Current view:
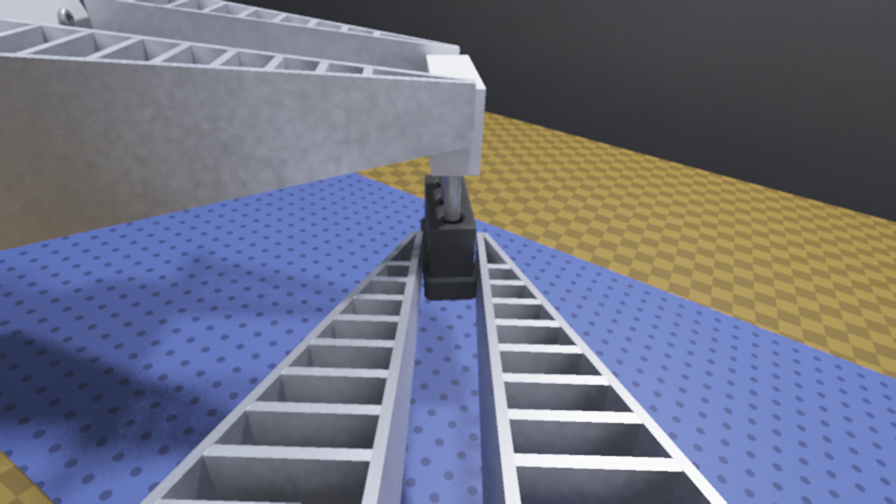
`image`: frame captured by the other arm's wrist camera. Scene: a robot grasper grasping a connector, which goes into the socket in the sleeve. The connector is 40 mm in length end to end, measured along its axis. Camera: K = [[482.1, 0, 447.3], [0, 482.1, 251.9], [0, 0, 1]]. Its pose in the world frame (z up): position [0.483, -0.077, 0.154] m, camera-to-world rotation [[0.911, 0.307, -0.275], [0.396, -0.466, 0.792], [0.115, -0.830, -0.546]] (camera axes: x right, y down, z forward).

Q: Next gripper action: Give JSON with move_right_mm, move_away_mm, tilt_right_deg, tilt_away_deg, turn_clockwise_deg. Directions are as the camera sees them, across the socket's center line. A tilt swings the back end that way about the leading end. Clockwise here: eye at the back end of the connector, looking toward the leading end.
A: {"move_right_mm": 0.0, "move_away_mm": 0.0, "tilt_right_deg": 0, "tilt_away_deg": 0, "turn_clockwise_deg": 0}
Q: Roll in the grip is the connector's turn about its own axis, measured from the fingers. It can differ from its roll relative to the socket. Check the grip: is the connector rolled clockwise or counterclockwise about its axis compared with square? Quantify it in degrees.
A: 0.0°
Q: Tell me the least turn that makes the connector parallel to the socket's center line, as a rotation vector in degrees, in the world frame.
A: [0, 0, 0]
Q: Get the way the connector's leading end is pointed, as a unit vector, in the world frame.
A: [0.08, 0.04, -1.00]
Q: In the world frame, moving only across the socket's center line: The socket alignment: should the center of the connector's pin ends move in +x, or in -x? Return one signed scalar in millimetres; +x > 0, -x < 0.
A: 0.0
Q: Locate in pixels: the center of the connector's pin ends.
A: (448, 198)
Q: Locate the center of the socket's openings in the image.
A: (448, 198)
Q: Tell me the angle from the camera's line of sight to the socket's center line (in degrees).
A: 62.7
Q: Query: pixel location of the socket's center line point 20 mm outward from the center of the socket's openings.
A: (450, 138)
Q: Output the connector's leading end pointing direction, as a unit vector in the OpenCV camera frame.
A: [-0.03, 0.83, 0.55]
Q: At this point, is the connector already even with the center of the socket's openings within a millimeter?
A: Yes
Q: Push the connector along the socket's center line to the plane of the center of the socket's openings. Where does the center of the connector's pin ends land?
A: (448, 198)
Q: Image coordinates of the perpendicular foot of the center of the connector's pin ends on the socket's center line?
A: (448, 198)
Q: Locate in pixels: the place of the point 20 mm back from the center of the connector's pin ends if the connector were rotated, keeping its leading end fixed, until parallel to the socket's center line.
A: (450, 138)
